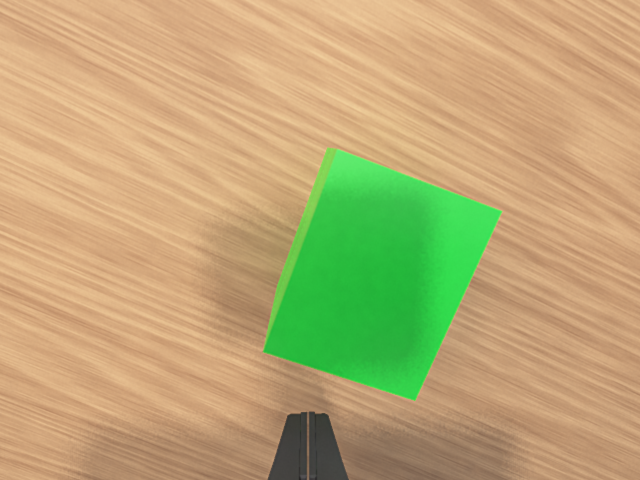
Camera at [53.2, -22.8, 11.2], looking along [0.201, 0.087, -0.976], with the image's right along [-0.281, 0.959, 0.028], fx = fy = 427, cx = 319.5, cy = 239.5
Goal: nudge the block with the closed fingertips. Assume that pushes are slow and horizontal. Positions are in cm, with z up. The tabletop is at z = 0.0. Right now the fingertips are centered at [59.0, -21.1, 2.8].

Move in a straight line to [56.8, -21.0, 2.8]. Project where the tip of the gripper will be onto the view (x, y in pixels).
[341, 335]

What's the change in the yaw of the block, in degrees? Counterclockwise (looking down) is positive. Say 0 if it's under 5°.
0
